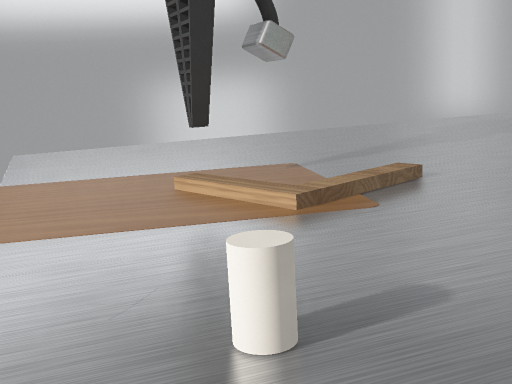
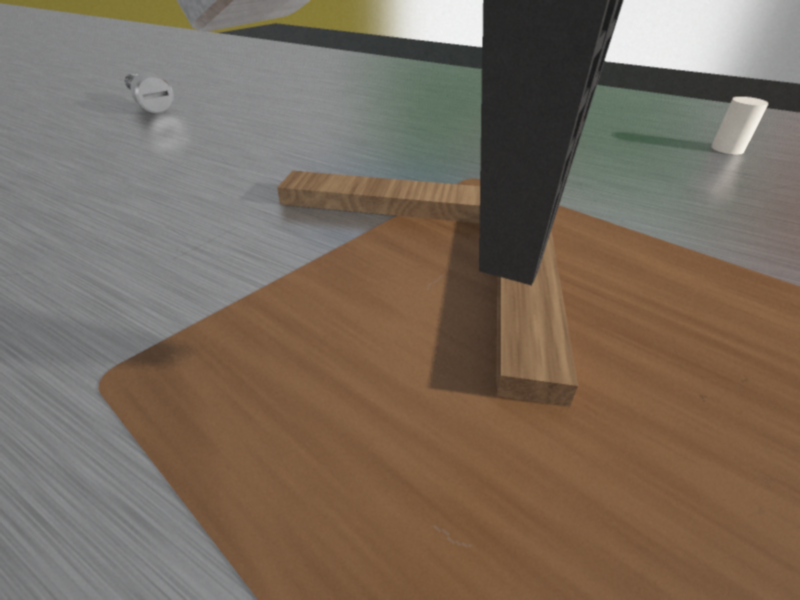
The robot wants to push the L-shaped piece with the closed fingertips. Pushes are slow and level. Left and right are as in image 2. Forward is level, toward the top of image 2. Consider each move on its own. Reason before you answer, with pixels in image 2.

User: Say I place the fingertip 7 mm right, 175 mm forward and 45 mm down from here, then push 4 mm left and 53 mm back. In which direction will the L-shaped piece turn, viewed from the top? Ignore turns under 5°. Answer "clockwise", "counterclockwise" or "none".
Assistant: Center of mass: (454, 230)
Path: (456, 170) to (457, 209)
Looking along the push, its line passes 2 mm left of the center of mass.
That leaves almost no lever to turn it.
Answer: none

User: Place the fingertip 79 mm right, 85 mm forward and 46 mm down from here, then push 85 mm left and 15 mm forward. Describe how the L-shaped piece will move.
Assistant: Center of mass: (454, 230)
Path: (622, 248) to (445, 231)
Looking along the push, its line passes 1 mm right of the center of mass.
That leaves almost no lever to turn it.
Answer: It slides along with almost no turn.

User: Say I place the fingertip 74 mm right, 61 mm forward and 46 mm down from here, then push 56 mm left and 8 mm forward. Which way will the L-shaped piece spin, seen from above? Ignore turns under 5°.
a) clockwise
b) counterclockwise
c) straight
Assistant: Center of mass: (454, 230)
Path: (630, 277) to (502, 265)
Looking along the push, its line passes 27 mm left of the center of mass.
Pushing on the left turns it clockwise.
Answer: a

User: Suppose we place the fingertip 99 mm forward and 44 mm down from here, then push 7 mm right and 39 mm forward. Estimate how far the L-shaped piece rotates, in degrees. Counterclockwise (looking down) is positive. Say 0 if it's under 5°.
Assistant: Center of mass: (454, 230)
Path: (458, 229) to (463, 194)
Looking along the push, its line passes 2 mm right of the center of mass.
That leaves almost no lever to turn it.
Answer: 0

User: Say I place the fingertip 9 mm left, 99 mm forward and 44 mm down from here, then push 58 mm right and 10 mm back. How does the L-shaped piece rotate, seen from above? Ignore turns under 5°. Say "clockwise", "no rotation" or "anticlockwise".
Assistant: Center of mass: (454, 230)
Path: (439, 228) to (558, 240)
Looking along the push, its line passes 1 mm right of the center of mass.
That leaves almost no lever to turn it.
Answer: no rotation

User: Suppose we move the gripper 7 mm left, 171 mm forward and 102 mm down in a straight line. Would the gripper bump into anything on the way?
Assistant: Path of the gripper's tip: (509, 270) to (430, 249)
Height above the table: 50 mm to -52 mm
After 98 mm, a finger hits the table at (468, 255).
Answer: Yes.

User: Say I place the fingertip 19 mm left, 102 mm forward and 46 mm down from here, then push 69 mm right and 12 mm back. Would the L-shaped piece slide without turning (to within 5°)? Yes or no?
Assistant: Center of mass: (454, 230)
Path: (419, 227) to (558, 241)
Looking along the push, its line passes 1 mm left of the center of mass.
That leaves almost no lever to turn it.
Answer: Yes

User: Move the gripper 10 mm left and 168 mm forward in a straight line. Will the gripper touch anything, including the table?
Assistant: Path of the gripper's tip: (509, 270) to (435, 99)
Height above the table: 50 mm to 50 mm
Nothing is in the way.
Answer: No
